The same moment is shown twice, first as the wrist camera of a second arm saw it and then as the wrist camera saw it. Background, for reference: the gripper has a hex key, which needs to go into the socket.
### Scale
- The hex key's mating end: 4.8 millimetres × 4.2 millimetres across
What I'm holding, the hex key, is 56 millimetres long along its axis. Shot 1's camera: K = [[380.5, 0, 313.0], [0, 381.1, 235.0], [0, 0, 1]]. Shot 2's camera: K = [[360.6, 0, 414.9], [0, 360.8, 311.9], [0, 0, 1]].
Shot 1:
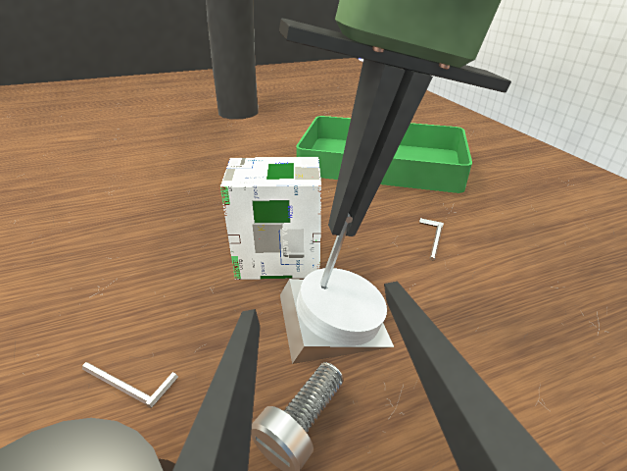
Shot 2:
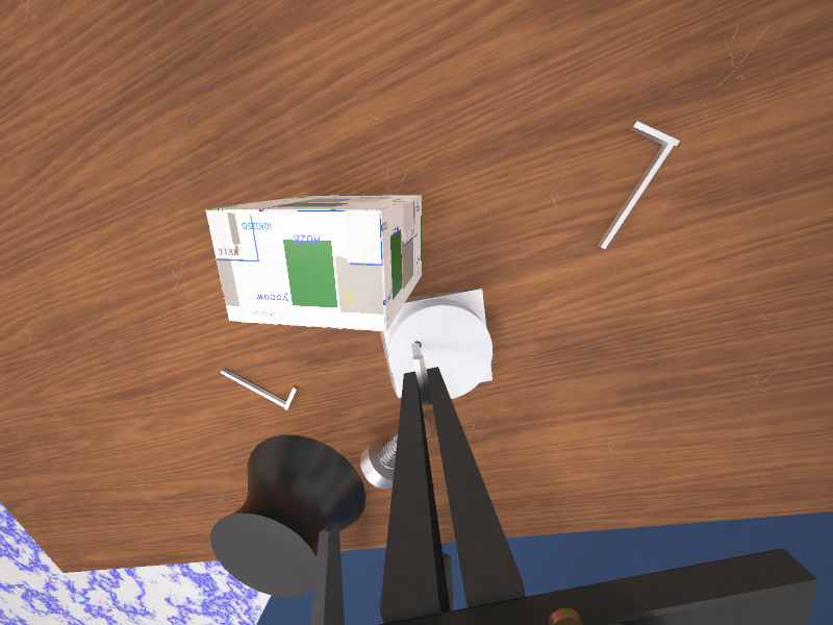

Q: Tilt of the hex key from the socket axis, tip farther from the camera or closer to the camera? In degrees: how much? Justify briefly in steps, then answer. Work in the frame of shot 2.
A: Tip at (415, 346)
50 mm back along its center line: (425, 393)
If it were straight, that would be at (423, 395)
The difference has a component of 1.1 px closer to the camera
At about 2.07 px/mm, that's 1.1 / 2.07 = 0.5 mm
Its tail end leans asin(0.5 / 50) = 1° that way, so its tip points farther from the camera
Answer: 1 degree farther
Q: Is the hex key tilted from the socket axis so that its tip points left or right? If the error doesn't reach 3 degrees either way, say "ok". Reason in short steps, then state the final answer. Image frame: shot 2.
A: Tip at (415, 346)
50 mm back along its center line: (425, 393)
If it were straight, that would be at (423, 395)
The difference has a component of 2.5 px right
At about 2.38 px/mm, that's 2.5 / 2.38 = 1.1 mm
Its tail end leans asin(1.1 / 50) = 1° that way, so its tip points left
Answer: ok
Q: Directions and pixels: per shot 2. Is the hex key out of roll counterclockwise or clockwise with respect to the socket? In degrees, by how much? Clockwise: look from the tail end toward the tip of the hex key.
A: Unclear from this view: probably between 4 degrees clockwise and 27 degrees counterclockwise. A closer look or another angle would help.
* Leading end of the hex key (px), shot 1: (323, 284)
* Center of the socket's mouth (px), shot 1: (324, 286)
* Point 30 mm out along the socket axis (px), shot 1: (336, 251)
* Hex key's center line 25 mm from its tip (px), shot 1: (334, 255)
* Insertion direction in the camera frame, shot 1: [-0.25, 0.81, 0.53]
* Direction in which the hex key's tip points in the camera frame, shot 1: [-0.26, 0.82, 0.51]
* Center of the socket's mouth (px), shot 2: (417, 345)
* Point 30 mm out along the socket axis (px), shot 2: (421, 370)
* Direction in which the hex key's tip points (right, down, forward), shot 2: [-0.08, -0.31, 0.95]
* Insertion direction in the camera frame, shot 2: [-0.07, -0.32, 0.94]
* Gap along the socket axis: 1.6 mm
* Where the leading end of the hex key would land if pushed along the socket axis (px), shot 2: (415, 344)
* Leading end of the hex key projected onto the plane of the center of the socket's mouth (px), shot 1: (322, 286)
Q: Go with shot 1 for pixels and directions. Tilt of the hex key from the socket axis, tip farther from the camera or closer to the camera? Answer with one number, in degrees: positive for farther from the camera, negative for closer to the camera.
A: -1
